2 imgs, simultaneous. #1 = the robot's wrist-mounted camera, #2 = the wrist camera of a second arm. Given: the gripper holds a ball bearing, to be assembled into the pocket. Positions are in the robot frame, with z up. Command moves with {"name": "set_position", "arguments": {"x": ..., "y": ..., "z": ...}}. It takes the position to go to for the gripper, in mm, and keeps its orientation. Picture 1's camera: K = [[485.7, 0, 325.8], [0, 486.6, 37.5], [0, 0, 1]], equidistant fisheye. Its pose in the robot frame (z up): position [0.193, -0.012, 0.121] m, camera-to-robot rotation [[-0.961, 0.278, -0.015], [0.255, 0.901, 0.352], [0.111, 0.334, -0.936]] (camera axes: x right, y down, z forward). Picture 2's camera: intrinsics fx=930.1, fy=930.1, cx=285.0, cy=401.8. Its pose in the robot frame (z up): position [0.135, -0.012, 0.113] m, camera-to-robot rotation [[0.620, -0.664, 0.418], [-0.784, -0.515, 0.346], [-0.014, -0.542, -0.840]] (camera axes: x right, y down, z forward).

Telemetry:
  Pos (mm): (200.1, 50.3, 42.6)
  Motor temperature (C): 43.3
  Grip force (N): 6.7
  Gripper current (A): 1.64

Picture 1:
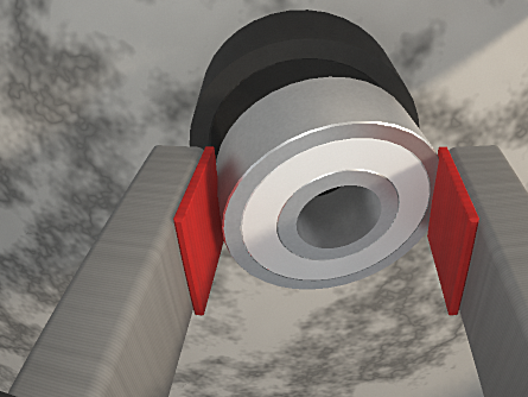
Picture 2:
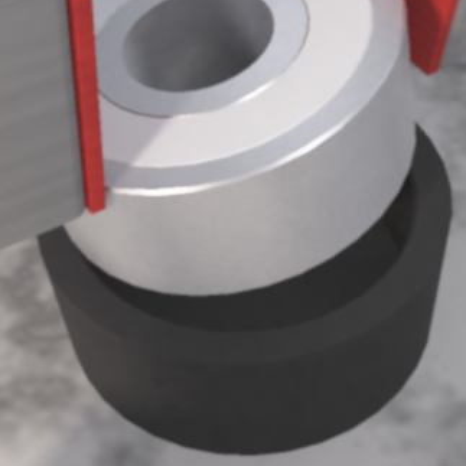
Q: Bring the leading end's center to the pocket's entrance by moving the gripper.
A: {"name": "set_position", "arguments": {"x": 202.4, "y": 50.9, "z": 32.8}}
